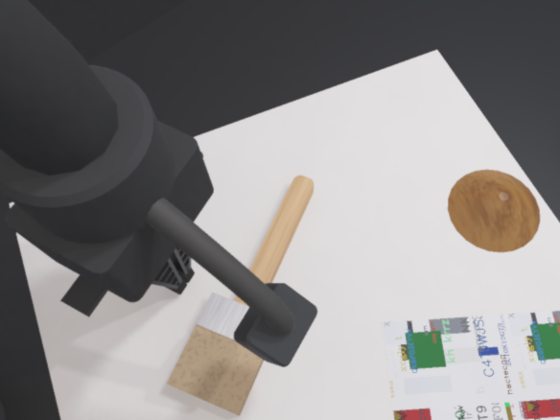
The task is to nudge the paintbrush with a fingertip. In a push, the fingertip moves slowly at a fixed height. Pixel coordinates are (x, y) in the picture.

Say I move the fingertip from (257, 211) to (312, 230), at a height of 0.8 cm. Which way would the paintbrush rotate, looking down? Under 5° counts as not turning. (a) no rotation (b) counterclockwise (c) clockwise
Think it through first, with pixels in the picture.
In the picture, it goes mostly right.
The center of mass is at (246, 307).
The push's line passes above the center of mass.
Pushing right, above the center of mass, turns it clockwise.
Answer: c
